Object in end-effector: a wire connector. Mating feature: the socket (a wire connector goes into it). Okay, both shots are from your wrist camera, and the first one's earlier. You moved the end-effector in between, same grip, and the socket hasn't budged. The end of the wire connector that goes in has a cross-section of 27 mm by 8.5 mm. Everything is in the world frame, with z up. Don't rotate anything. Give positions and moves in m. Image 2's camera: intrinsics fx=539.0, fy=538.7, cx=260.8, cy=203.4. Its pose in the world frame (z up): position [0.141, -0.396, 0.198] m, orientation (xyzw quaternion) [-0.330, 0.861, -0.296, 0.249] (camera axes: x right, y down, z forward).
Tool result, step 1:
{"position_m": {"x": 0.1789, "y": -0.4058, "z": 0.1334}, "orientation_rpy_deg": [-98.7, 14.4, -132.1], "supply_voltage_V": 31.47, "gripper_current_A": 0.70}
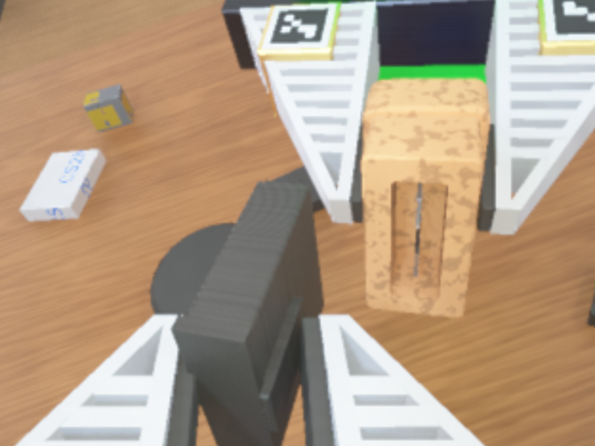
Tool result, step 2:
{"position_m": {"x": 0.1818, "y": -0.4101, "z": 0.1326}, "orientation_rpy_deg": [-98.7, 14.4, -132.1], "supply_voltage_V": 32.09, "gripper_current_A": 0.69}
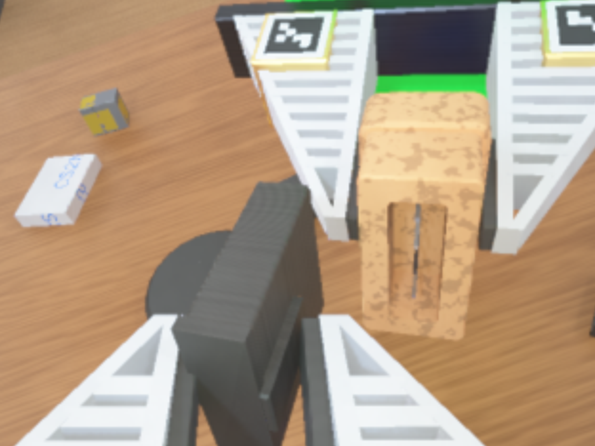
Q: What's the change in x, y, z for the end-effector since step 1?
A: {"x": 0.0029, "y": -0.0043, "z": -0.0008}

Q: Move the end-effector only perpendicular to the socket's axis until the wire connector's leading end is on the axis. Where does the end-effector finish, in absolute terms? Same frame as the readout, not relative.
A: {"x": 0.1655, "y": -0.4196, "z": 0.1259}

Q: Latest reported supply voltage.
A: 32.09 V
